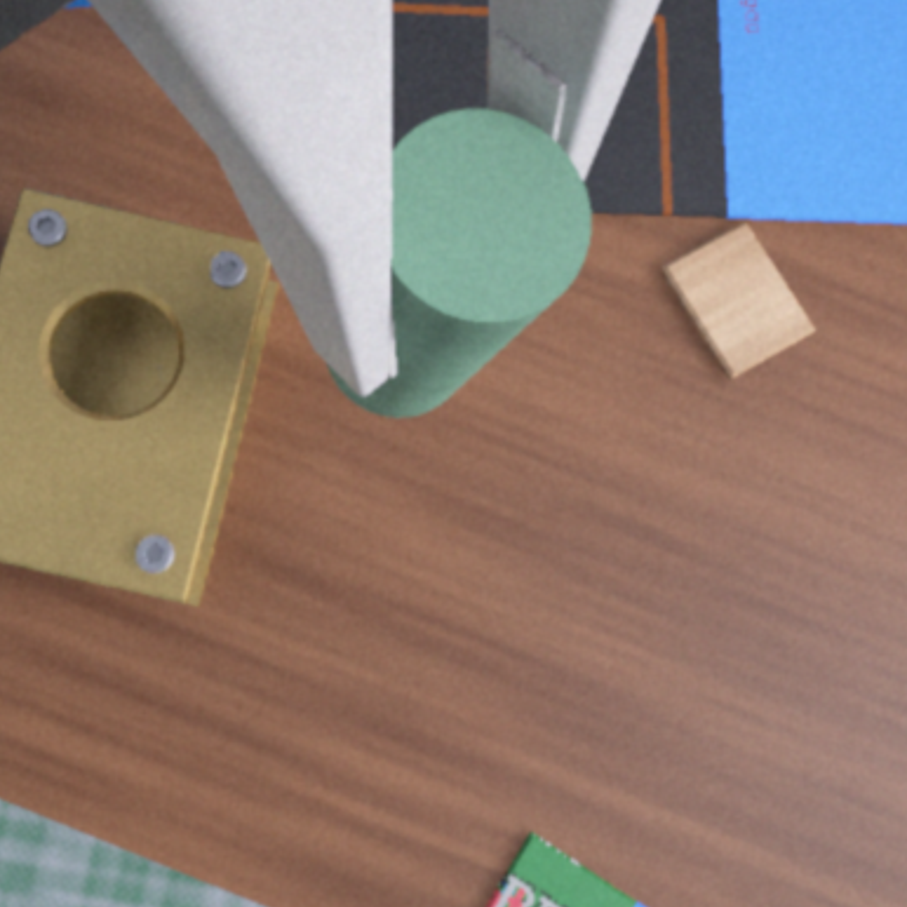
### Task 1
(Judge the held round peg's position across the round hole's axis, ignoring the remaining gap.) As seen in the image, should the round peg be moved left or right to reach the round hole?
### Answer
Left
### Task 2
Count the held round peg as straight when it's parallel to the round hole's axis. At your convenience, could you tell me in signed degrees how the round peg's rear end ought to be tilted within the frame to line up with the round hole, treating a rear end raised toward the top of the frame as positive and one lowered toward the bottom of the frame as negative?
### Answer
+2°
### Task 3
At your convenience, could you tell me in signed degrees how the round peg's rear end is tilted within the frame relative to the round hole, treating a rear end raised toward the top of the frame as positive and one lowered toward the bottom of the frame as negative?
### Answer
-2°
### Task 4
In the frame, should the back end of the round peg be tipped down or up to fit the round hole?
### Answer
up
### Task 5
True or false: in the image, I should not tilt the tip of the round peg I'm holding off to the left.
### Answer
True
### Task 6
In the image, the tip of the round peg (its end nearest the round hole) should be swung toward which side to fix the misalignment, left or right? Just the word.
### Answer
right
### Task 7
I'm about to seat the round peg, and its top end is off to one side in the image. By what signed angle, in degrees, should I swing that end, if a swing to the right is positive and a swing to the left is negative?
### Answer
-5°
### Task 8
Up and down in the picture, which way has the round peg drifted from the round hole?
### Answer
Down
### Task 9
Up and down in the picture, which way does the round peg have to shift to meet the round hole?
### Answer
Up
